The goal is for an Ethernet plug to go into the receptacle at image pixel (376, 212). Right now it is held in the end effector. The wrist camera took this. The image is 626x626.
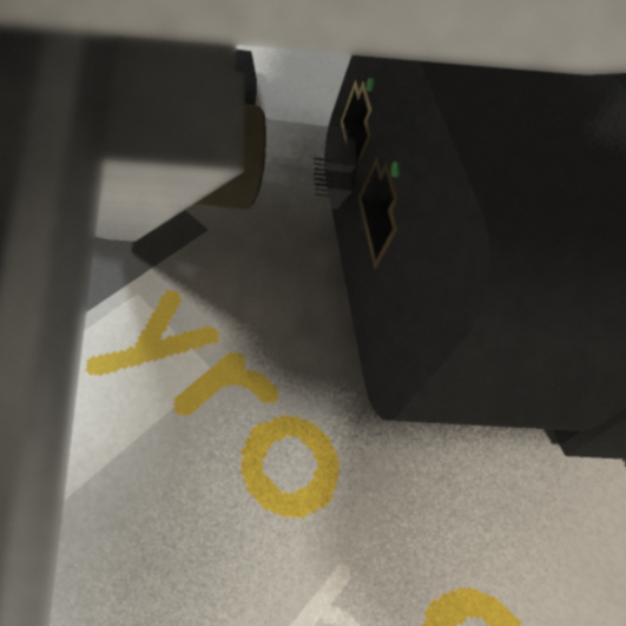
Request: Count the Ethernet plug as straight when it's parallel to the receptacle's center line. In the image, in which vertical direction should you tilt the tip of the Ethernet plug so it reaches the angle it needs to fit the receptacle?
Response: Up
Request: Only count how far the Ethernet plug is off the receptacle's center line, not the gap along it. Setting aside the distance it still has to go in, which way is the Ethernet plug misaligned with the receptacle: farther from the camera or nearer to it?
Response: Farther
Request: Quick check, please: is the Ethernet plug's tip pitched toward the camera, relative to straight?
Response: No
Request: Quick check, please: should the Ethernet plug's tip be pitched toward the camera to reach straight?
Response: Yes
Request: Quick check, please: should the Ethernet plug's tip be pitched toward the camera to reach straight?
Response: Yes
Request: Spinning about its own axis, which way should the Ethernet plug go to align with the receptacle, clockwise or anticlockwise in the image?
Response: It should go anticlockwise.
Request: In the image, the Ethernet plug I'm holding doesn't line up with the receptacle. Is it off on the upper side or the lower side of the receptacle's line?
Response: upper
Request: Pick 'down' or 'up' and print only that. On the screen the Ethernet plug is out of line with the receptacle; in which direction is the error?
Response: up
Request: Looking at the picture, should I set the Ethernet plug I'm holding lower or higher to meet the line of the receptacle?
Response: lower
